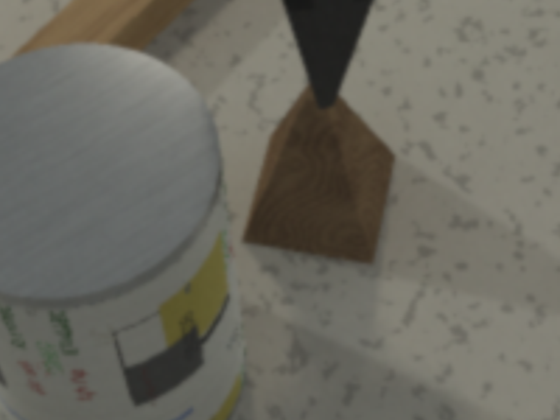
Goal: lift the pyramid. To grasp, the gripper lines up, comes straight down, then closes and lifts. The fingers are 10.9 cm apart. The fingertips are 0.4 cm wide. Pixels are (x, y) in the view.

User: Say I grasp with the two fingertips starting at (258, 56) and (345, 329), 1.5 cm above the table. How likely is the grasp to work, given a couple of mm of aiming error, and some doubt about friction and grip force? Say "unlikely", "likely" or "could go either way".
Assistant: could go either way
